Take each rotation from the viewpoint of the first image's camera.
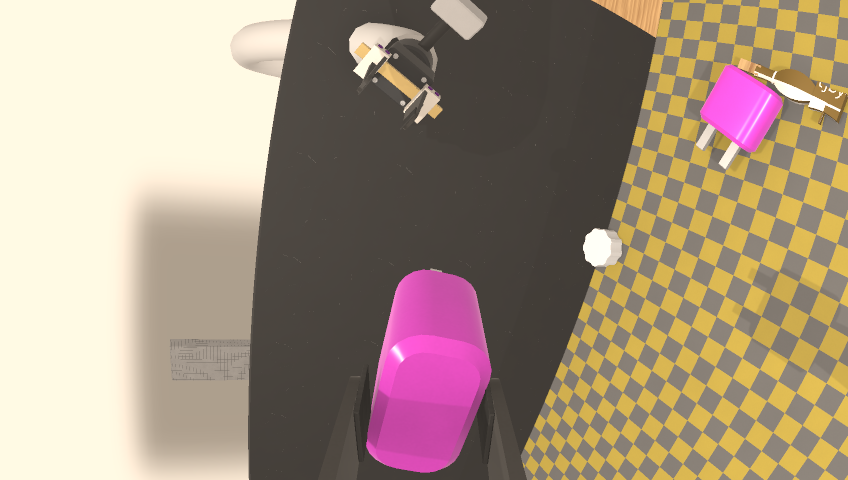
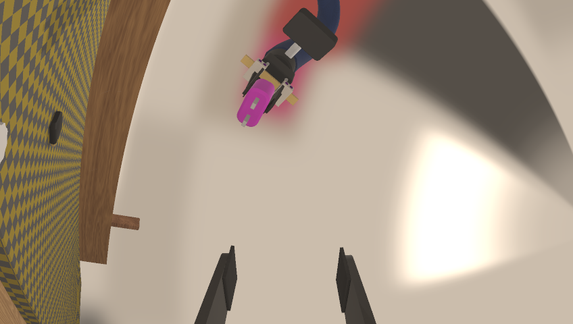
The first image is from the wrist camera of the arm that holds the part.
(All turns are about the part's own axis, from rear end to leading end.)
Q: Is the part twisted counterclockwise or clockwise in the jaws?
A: Clockwise
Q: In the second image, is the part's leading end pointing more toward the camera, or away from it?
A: Toward
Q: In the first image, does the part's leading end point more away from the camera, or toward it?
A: Away
